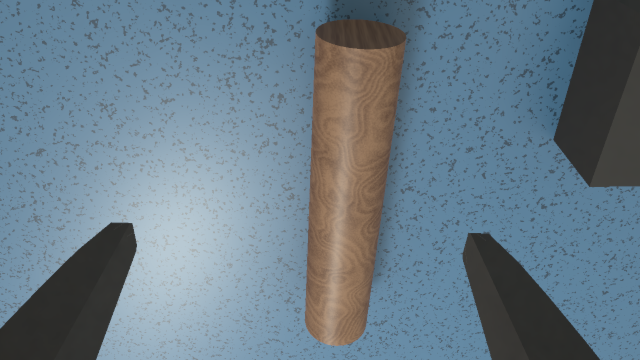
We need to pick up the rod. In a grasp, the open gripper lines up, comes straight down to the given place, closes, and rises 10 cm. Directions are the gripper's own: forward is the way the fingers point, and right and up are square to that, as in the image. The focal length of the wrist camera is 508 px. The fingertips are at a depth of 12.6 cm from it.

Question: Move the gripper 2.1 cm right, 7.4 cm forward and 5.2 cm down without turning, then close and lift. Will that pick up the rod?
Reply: Yes.
